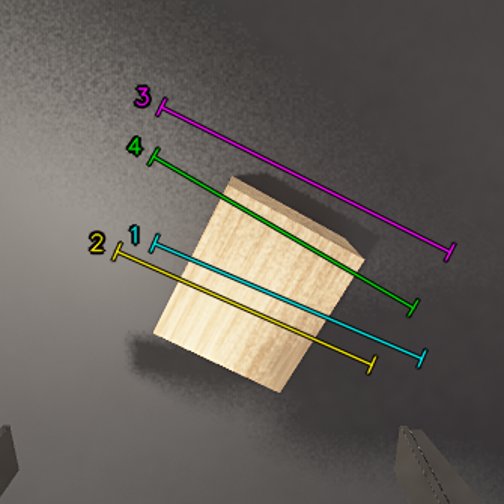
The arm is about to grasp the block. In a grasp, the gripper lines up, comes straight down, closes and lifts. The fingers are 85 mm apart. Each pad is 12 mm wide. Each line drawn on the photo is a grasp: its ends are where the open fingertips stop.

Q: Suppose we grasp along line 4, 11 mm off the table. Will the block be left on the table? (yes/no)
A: no
